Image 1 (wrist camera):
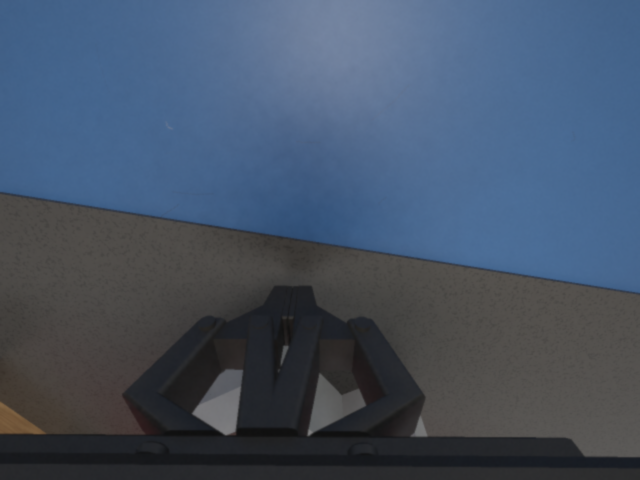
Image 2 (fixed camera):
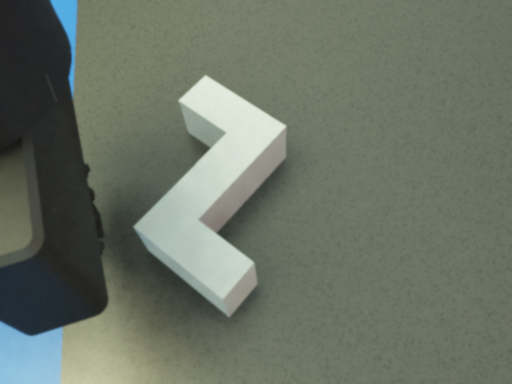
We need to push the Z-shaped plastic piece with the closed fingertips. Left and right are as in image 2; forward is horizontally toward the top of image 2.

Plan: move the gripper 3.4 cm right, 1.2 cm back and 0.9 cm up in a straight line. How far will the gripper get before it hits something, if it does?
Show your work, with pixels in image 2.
Path of the gripper's tip: (90, 229) to (148, 243)
Height above the table: 1.4 cm to 2.3 cm
After 2.4 cm, a finger hits the Z-shaped plastic piece at (139, 235).
Answer: About 2.4 cm
